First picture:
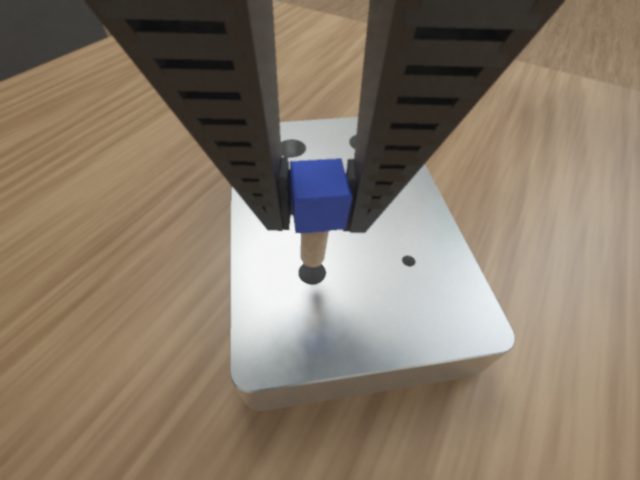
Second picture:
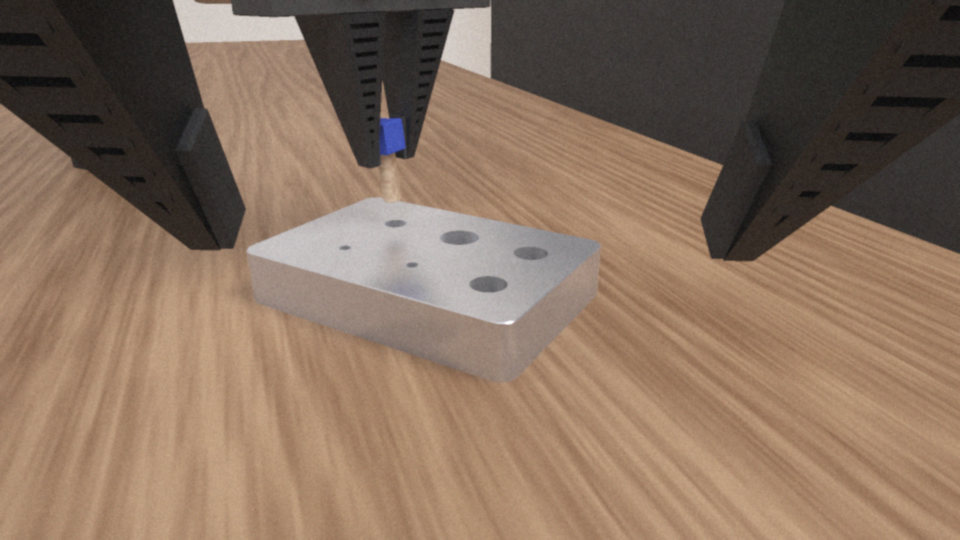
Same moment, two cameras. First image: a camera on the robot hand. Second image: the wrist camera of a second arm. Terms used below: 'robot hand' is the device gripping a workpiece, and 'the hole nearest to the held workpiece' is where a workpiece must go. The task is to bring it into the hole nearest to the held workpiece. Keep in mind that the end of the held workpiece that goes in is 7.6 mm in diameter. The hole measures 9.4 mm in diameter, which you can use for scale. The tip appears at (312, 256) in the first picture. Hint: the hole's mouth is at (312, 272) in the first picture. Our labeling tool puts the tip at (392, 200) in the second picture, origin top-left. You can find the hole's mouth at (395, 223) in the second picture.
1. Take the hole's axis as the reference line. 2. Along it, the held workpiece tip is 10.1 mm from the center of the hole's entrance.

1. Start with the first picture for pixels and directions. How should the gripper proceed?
Tilt the workpiece's upper end 3 deg left and 5 deg to the far side, pivoting on its tip. Move the workpiece 1.0 mm to the far side. Then slide it straight in.

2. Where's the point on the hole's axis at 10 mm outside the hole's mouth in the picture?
(312, 254)

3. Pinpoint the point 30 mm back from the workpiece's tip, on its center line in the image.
(318, 187)

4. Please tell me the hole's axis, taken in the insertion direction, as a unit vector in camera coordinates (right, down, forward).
[-0.02, 0.62, 0.79]

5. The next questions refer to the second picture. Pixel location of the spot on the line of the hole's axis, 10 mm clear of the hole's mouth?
(394, 201)

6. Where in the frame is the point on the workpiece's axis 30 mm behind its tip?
(381, 128)

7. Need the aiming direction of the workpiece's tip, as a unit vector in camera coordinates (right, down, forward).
[0.09, 0.92, 0.39]

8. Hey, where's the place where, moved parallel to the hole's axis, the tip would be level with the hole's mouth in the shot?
(393, 223)

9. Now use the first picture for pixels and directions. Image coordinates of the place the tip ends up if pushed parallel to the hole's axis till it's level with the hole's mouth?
(312, 275)
